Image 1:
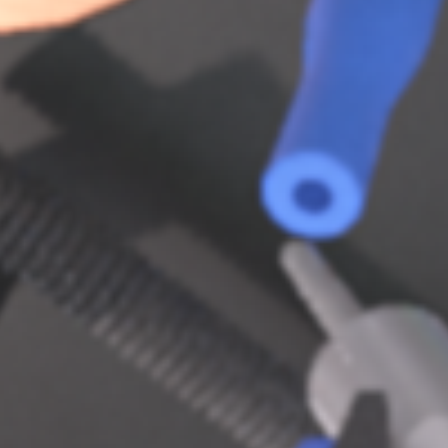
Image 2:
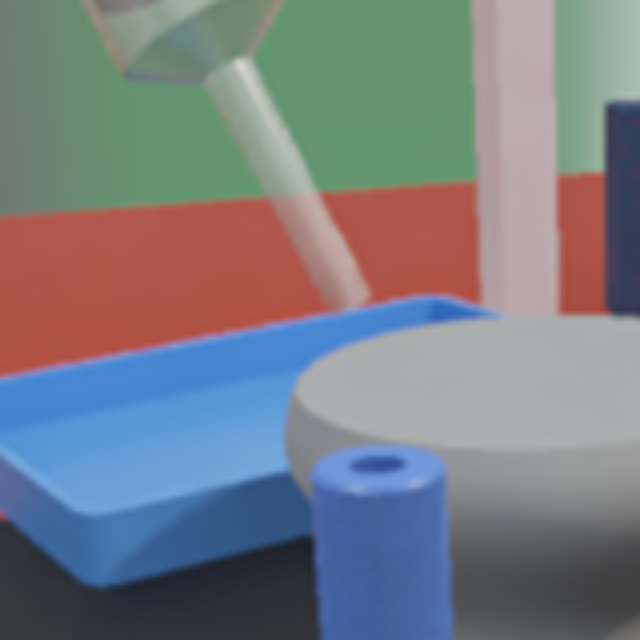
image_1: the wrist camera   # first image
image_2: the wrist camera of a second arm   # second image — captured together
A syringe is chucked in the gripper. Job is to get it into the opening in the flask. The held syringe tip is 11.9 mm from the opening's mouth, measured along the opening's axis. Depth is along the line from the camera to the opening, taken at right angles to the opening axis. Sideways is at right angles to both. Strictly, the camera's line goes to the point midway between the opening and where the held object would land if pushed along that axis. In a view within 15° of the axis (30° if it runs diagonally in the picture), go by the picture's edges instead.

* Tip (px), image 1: (297, 254)
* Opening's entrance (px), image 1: (312, 196)
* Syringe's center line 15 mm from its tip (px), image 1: (355, 334)
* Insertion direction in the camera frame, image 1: [0.00, -0.54, 0.84]
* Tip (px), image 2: (352, 307)
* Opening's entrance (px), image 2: (377, 464)
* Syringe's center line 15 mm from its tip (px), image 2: (250, 117)
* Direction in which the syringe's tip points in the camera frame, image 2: [0.47, 0.88, 0.04]
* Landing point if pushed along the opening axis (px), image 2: (361, 467)
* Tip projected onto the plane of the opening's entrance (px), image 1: (319, 189)
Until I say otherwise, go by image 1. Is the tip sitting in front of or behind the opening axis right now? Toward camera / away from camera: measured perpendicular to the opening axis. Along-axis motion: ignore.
In front
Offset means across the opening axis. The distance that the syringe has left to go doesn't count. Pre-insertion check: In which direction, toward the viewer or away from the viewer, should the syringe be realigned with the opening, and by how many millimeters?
Away from the viewer, 1.1 mm
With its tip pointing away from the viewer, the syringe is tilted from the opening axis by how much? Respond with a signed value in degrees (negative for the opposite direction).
+12.8
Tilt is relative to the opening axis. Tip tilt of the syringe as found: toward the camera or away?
As found, the tip is tilted 12.8° away from the camera.
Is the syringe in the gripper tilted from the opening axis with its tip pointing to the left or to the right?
Left
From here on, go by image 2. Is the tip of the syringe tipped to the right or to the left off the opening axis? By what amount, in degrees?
25.0 degrees right
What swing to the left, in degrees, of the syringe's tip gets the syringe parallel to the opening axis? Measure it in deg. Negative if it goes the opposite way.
+25.0
